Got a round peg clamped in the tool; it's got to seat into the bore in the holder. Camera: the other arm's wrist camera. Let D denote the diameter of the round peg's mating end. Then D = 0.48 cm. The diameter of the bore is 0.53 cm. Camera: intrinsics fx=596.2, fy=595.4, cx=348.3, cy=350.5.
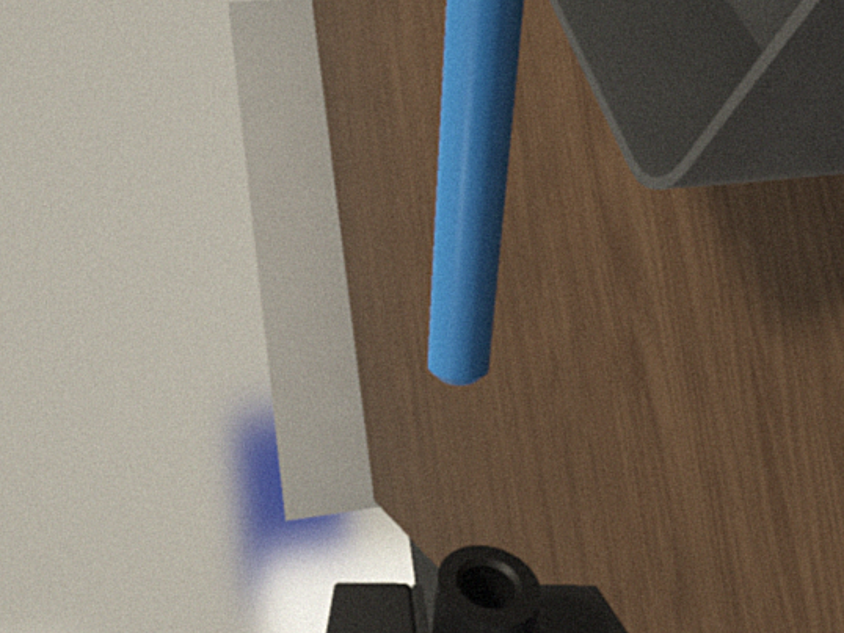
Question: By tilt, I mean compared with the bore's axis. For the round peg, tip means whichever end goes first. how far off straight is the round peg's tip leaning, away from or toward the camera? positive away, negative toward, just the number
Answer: -4°
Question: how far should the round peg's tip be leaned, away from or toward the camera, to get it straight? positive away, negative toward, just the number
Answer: +4°
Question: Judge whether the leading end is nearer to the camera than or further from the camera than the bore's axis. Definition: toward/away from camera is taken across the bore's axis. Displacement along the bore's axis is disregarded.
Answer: nearer
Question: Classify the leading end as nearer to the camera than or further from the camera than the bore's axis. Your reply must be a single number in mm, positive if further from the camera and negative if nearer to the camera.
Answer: -2
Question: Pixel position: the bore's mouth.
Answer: (488, 582)
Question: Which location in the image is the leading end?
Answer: (457, 377)
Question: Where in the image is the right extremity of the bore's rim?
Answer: (516, 588)
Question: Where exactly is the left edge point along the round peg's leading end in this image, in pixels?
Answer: (438, 375)
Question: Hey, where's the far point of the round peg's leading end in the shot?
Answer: (459, 369)
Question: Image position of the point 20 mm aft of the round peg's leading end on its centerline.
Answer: (477, 108)
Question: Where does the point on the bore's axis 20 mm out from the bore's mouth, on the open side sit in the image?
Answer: (515, 409)
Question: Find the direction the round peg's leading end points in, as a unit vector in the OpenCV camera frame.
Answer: [0.00, 0.93, 0.38]
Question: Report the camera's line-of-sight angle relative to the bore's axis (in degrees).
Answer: 44°
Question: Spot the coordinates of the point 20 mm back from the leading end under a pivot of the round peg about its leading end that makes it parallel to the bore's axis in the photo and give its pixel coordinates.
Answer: (484, 109)
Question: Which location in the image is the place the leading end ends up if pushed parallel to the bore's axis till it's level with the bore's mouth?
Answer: (436, 584)
